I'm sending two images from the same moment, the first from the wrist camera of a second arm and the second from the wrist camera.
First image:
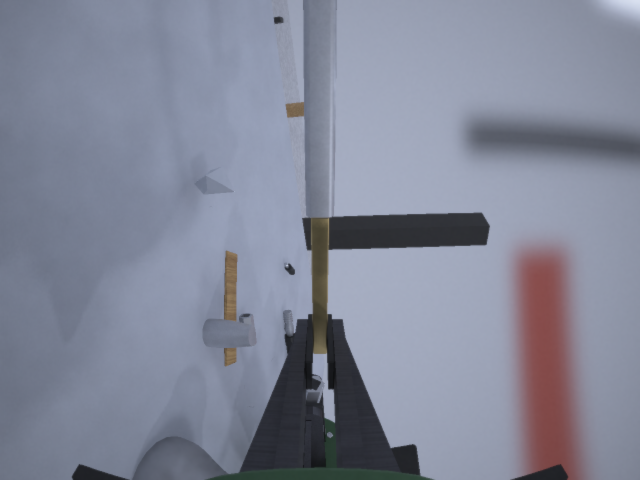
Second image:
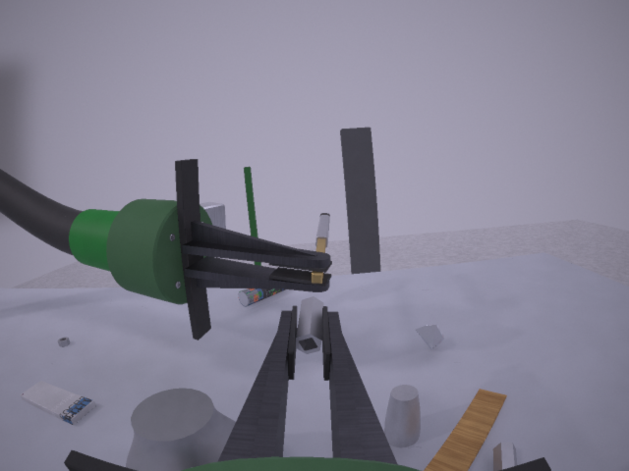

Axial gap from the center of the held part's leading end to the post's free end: 27.1 mm
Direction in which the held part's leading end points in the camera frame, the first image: [0.16, -0.85, -0.51]
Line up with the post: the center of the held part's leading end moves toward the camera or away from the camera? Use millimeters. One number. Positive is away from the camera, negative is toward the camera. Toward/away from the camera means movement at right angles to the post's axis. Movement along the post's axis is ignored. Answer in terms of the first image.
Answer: 1.0
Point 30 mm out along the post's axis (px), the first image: (320, 385)
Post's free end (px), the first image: (320, 350)
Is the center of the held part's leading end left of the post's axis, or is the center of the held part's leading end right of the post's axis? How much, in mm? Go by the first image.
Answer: Left, 3.6 mm
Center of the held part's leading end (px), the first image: (313, 383)
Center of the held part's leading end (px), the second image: (312, 306)
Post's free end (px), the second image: (317, 278)
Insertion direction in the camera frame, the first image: [0.00, -0.86, -0.51]
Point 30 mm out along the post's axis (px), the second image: (313, 302)
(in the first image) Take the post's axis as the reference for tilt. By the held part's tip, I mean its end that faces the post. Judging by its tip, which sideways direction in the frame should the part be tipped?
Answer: Left
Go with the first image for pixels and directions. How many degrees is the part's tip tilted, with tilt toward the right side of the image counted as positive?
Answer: 9.3°
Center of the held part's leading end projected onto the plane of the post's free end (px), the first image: (312, 351)
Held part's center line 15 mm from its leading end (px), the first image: (309, 398)
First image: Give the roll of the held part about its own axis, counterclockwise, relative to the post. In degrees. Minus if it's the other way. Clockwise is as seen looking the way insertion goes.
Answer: 24.2
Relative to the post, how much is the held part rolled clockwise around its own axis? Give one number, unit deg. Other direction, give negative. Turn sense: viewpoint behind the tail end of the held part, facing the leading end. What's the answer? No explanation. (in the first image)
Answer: -24.2
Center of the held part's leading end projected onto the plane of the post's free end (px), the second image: (315, 284)
